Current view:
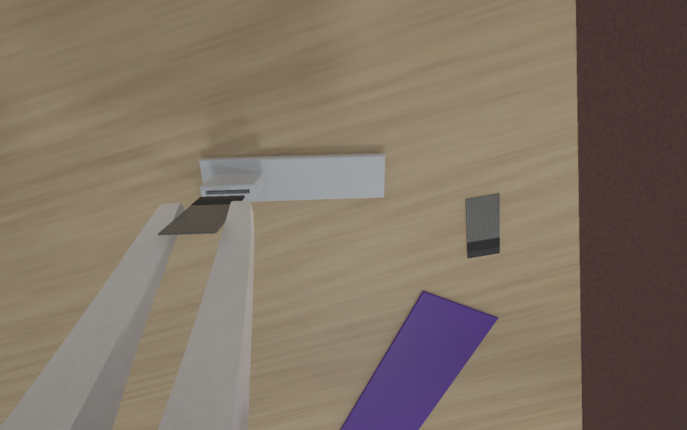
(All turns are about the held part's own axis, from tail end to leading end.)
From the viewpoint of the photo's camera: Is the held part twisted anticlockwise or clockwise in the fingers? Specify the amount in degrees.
0°
